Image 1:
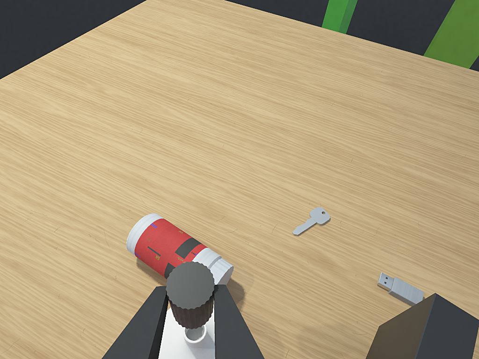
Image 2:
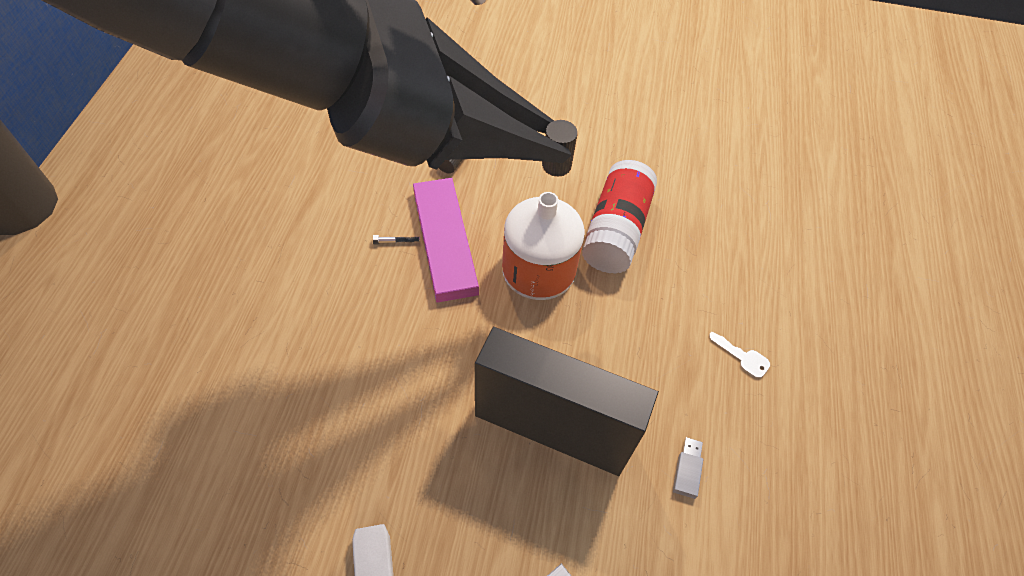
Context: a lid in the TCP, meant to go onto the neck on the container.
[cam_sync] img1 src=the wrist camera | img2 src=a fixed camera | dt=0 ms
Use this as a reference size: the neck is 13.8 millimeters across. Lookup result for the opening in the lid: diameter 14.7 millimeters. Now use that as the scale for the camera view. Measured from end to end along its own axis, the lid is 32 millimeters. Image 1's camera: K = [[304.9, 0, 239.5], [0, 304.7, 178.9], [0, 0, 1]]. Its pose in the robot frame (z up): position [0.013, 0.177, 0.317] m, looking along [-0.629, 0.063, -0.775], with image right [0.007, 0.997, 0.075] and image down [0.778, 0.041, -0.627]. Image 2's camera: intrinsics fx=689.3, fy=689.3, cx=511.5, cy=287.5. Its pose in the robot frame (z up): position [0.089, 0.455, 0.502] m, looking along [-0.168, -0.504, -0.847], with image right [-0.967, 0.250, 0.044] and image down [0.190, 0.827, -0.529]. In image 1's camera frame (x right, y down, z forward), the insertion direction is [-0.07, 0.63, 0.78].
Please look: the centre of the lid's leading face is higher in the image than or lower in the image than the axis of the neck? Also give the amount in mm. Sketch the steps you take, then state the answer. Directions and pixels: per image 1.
Leading end at (193, 307), neck at (194, 329)
Gap along the axis ≈ 35.2 mm
Pushed straight on, it lands at (195, 325)
Its miss has a component of 4.2 px toward the top of the picture
Scale that way ≈ 1.89 px/mm
Offset = 4.2 / 1.89 = 2.2 mm
Final answer: 2.2 mm higher

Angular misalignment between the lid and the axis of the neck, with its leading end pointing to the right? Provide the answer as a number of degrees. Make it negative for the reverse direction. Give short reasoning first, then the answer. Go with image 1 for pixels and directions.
Leading end at (193, 307)
30 mm back along its center line: (190, 285)
If it were straight, that would be at (189, 285)
The difference has a component of 0.7 px to the right
At about 2.44 px/mm, that's 0.7 / 2.44 = 0.3 mm
Its top leans asin(0.3 / 30) = 1° that way, so its leading end points to the left
Final answer: -1
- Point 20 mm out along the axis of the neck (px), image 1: (193, 320)
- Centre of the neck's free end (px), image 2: (548, 199)
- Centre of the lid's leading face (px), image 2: (556, 165)
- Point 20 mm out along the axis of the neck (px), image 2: (551, 180)
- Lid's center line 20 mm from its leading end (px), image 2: (559, 144)
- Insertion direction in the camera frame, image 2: [-0.04, 0.53, 0.85]
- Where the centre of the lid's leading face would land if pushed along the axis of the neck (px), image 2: (551, 199)
